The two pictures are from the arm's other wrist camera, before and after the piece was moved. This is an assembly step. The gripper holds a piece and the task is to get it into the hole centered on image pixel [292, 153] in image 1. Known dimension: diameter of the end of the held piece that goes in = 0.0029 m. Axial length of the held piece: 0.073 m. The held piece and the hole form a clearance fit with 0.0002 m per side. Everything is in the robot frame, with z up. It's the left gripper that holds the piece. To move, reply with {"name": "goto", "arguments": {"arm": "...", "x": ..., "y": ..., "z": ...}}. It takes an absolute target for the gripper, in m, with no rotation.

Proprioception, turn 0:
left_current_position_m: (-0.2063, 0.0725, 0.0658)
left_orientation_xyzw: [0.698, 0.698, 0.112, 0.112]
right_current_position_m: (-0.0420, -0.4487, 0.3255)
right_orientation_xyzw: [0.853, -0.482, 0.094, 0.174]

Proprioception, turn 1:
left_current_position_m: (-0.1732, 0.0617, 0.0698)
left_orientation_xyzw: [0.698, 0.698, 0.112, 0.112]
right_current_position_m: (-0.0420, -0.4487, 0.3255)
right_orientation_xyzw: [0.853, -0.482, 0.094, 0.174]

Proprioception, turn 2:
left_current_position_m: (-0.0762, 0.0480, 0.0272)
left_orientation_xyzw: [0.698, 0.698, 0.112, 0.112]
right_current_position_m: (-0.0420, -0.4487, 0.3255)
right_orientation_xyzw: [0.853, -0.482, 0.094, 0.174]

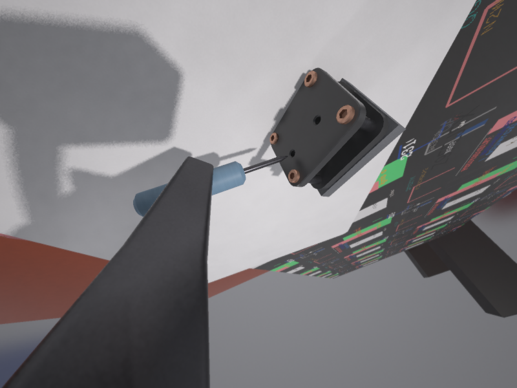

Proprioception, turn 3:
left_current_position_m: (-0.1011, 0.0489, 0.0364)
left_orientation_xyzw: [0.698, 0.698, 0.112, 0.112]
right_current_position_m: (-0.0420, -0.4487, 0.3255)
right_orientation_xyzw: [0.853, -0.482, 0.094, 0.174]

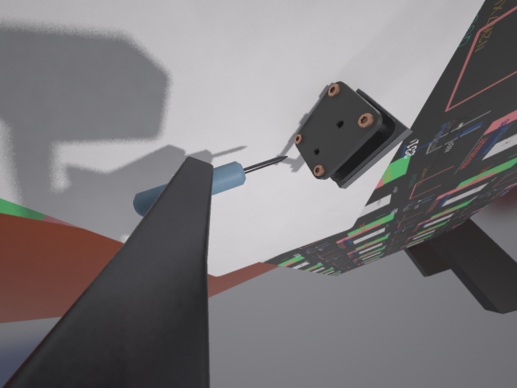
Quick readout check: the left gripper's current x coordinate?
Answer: -0.1011

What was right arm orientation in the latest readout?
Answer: [0.853, -0.482, 0.094, 0.174]

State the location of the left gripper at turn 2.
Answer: (-0.0762, 0.0480, 0.0272)
